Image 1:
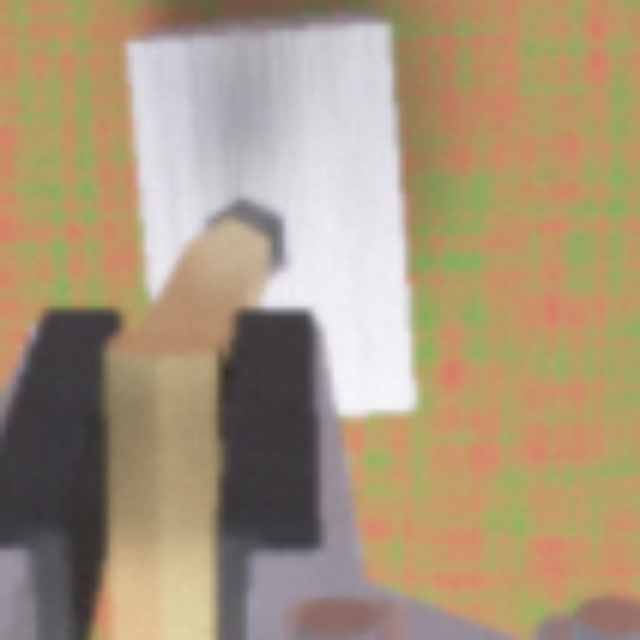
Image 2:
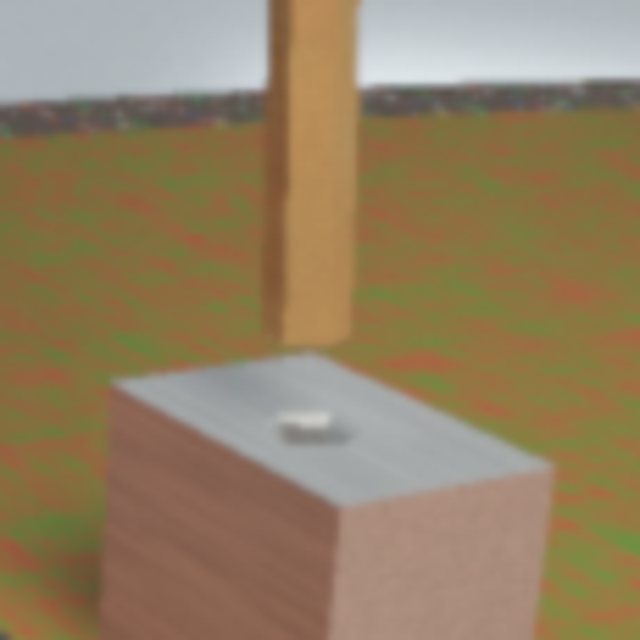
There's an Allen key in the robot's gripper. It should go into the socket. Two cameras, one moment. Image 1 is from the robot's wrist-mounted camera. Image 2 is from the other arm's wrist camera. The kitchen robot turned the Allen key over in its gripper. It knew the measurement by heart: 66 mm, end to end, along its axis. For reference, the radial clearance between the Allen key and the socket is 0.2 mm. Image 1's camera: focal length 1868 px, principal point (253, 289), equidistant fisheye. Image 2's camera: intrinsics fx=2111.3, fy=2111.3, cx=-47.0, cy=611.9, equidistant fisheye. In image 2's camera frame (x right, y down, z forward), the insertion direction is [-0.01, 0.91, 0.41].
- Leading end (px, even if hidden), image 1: (229, 259)
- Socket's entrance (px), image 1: (245, 241)
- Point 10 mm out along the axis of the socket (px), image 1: (242, 257)
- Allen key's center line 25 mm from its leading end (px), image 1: (209, 306)
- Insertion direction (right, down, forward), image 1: [0.02, -0.19, 0.98]
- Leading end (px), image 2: (305, 338)
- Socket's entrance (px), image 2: (308, 429)
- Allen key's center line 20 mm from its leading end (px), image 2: (310, 157)
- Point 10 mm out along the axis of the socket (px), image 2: (315, 341)
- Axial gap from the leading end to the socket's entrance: 10.5 mm
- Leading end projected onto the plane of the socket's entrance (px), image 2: (298, 431)
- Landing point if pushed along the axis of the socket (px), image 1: (232, 243)
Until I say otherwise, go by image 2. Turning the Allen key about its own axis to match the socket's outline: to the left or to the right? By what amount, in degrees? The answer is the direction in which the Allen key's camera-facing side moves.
4 degrees right
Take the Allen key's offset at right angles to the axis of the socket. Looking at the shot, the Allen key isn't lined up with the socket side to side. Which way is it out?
Left
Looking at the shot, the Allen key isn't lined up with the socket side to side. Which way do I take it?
Right
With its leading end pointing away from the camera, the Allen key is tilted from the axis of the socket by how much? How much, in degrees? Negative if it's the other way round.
+2
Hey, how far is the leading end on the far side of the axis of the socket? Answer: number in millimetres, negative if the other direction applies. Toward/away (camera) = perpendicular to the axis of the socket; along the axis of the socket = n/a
-0.9
